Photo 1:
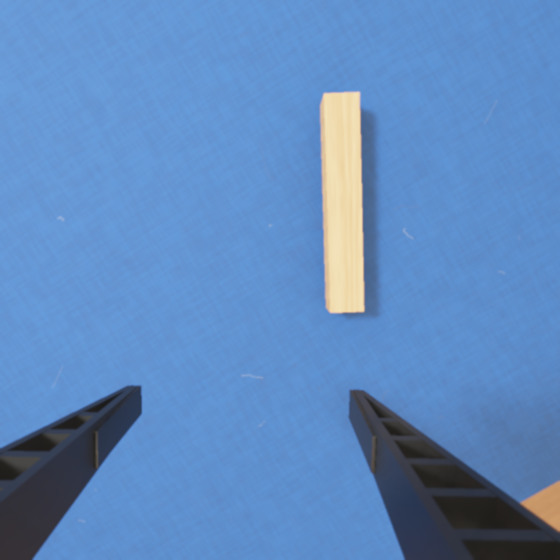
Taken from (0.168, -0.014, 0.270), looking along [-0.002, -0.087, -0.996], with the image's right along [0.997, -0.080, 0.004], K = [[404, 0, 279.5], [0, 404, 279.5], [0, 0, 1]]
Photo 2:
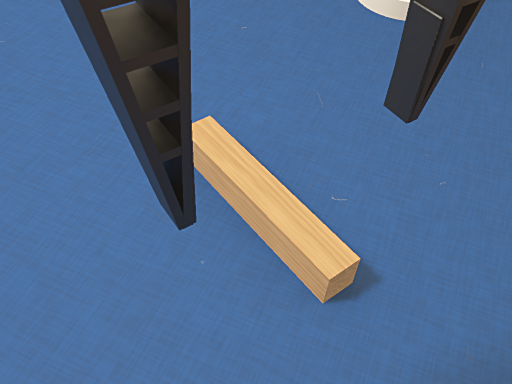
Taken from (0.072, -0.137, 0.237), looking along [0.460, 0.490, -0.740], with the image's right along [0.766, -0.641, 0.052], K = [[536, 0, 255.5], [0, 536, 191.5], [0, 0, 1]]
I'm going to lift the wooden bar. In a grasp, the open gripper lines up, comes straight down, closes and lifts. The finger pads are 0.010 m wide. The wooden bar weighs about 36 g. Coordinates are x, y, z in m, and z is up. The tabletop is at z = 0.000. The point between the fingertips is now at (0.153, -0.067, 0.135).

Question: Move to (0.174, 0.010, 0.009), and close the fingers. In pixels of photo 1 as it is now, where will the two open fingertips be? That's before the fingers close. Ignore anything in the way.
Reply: (228, 204) and (339, 206)

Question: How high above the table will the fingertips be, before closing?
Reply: 0.009 m

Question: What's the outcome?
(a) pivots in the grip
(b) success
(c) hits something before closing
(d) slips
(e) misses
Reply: c
